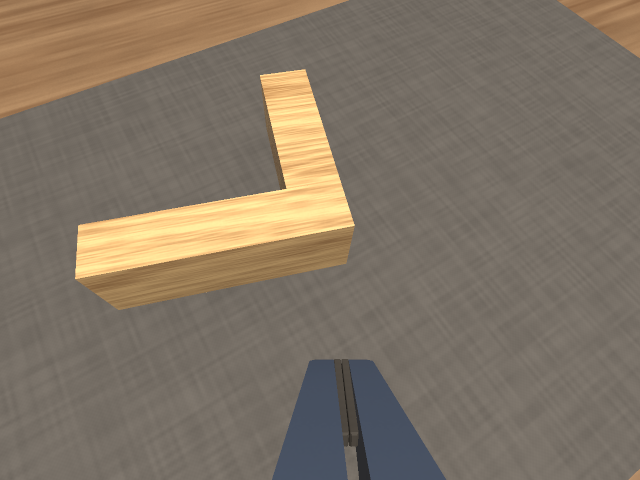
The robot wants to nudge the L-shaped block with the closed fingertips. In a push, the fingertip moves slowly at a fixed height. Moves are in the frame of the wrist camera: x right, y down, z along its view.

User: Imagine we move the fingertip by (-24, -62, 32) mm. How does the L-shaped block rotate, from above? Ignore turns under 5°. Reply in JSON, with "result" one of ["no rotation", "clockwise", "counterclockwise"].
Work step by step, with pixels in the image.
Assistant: The push goes from (340, 364) to (271, 172).
In the image, it goes mostly up.
The center of mass is at (257, 204). Projected to the push's height, it's at (258, 208).
The push's line passes right of the center of mass.
Pushing up, right of the center of mass, turns it counterclockwise.
Answer: {"result": "counterclockwise"}
